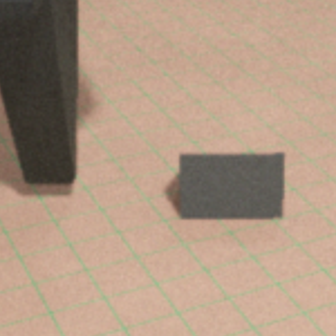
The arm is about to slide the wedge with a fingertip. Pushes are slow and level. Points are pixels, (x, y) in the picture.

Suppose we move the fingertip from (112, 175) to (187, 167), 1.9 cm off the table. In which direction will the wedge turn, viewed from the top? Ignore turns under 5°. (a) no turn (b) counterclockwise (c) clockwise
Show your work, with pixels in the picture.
In the picture, it goes mostly right.
The center of mass is at (231, 178). Projected to the push's height, it's at (231, 151).
The push's line passes below the center of mass.
Pushing right, below the center of mass, turns it counterclockwise.
Answer: b
